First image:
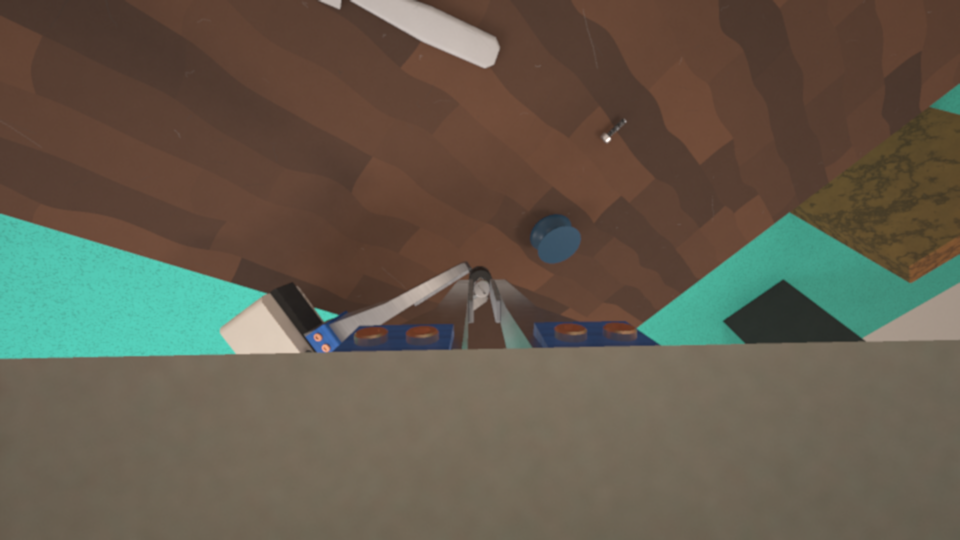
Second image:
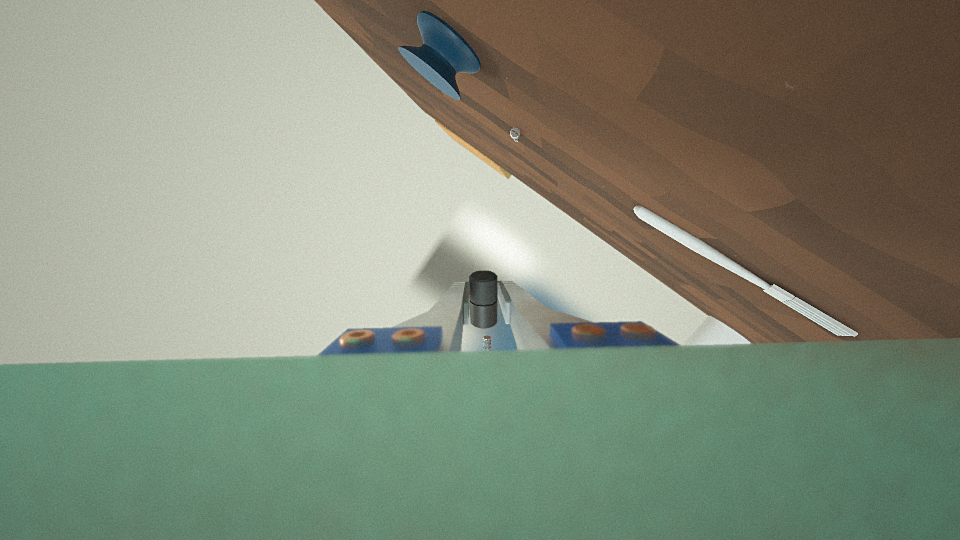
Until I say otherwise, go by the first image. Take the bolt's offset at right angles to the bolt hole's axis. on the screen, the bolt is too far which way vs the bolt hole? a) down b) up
b
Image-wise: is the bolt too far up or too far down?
Too far up
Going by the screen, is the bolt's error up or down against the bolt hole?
The error is up on the screen.
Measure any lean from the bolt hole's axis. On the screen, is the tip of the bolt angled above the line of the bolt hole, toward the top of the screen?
Yes
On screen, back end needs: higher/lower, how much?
Higher, 3°
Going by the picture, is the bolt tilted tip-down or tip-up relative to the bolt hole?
tip-up
